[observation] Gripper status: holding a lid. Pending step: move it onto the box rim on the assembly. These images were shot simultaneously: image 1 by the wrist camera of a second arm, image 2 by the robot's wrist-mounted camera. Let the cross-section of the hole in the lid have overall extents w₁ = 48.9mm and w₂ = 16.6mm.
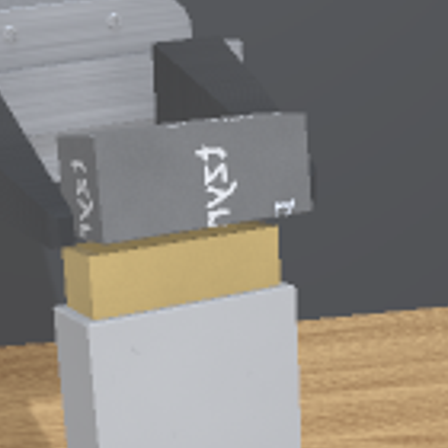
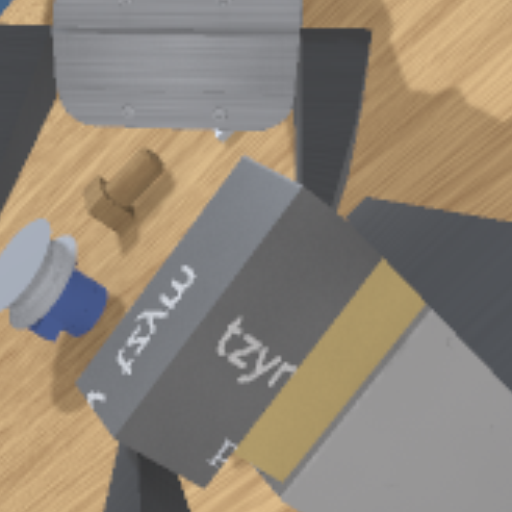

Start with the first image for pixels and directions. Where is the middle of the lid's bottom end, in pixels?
(190, 223)
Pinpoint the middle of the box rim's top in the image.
(171, 236)
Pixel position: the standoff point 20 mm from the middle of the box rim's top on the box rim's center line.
(165, 149)
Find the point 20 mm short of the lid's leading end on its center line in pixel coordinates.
(183, 136)
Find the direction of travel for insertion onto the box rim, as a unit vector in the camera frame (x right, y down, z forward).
[0.06, 0.98, 0.19]
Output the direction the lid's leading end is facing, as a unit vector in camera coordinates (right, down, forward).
[0.08, 0.99, 0.15]
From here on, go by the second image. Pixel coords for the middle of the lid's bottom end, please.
(266, 349)
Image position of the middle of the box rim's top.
(290, 332)
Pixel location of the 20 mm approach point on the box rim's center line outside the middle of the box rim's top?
(215, 280)
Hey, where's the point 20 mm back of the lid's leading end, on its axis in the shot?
(192, 299)
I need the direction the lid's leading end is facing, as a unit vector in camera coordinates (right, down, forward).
[0.76, 0.49, 0.43]
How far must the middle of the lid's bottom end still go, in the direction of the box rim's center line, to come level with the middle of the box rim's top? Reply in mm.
2 mm
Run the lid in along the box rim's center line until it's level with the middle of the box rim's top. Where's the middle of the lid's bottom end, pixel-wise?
(274, 354)
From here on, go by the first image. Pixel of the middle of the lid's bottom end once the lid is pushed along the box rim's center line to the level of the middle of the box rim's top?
(191, 232)
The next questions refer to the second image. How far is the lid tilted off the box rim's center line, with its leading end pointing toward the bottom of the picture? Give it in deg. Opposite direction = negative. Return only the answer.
-0.1
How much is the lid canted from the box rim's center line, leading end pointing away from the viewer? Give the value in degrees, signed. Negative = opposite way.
2.6
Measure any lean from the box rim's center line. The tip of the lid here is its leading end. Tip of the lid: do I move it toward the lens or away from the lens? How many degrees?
Toward the lens, 2.6°
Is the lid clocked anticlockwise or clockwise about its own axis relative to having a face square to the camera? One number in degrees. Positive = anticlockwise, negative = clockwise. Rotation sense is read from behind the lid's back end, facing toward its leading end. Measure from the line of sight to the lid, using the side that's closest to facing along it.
-4.3
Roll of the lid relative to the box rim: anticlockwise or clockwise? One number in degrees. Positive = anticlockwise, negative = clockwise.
0.9
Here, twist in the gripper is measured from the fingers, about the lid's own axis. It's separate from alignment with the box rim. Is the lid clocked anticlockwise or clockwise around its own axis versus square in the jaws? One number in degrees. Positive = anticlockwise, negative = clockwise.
9.8
